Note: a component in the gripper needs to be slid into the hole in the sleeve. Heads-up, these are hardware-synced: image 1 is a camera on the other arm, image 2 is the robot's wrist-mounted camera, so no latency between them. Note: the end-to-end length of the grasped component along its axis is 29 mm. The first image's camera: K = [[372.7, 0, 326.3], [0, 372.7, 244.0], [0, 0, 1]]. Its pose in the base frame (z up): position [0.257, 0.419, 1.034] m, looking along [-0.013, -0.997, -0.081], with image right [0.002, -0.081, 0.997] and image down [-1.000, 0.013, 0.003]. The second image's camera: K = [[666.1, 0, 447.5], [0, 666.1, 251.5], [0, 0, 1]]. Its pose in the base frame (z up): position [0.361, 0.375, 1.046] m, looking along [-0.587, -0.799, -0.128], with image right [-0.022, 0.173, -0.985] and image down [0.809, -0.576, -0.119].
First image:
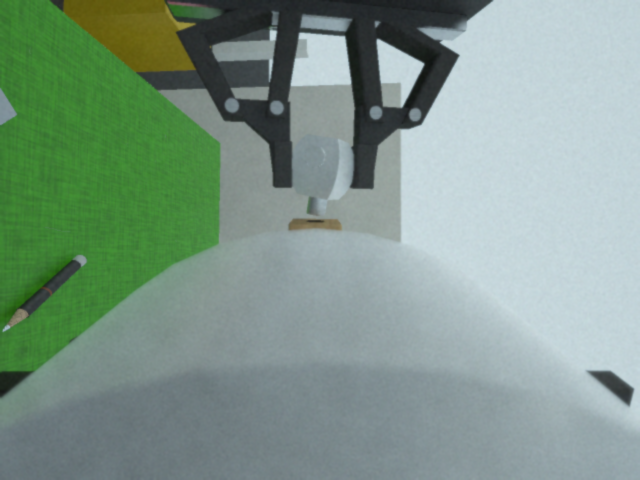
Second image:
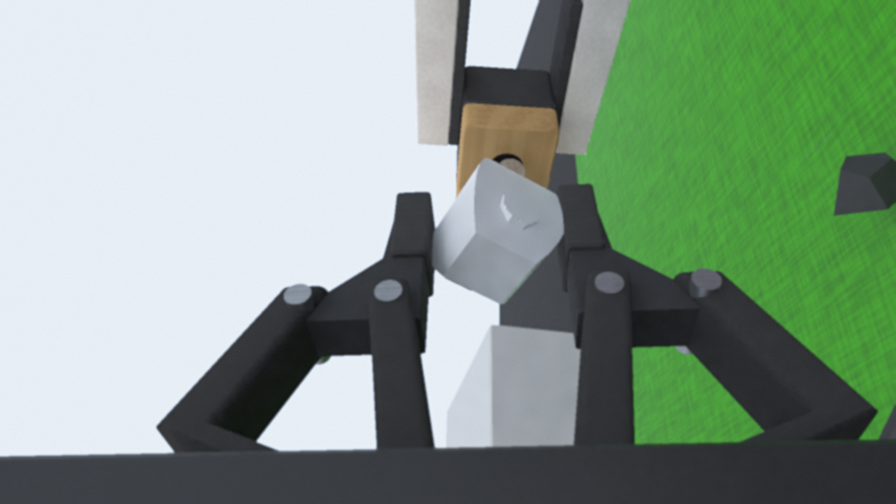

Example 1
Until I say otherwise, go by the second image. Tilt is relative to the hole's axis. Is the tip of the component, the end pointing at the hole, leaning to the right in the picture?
Yes
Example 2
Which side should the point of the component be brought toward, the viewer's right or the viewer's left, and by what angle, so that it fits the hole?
The viewer's left, 8.2°
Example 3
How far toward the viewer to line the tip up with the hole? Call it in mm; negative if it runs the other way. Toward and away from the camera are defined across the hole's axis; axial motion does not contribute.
-1.8
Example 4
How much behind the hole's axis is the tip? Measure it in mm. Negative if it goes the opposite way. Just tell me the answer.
-1.8
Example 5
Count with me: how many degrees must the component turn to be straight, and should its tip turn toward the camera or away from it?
4.5 degrees, toward the camera.
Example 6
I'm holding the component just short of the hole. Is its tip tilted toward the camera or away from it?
Away from the camera.
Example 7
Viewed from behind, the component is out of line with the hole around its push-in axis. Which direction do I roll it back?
Counterclockwise
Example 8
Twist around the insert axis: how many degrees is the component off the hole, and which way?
22.7°, clockwise
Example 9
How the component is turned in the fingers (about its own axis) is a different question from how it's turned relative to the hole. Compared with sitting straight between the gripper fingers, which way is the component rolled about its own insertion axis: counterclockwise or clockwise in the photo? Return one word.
clockwise
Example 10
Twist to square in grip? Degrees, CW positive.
-31.2°
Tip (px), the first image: x=315, y=214
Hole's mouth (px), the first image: x=315, y=221
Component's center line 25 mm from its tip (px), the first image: x=326, y=148
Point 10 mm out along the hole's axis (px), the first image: x=315, y=195
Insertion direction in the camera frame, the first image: [-0.02, 0.99, 0.15]
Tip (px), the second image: x=506, y=176
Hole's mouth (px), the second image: x=504, y=174
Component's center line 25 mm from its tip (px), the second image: x=491, y=256
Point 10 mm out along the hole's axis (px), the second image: x=506, y=205
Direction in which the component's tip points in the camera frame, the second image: [0.17, -0.66, 0.73]
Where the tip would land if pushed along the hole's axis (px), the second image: x=505, y=167
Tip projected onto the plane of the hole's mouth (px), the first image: x=315, y=221
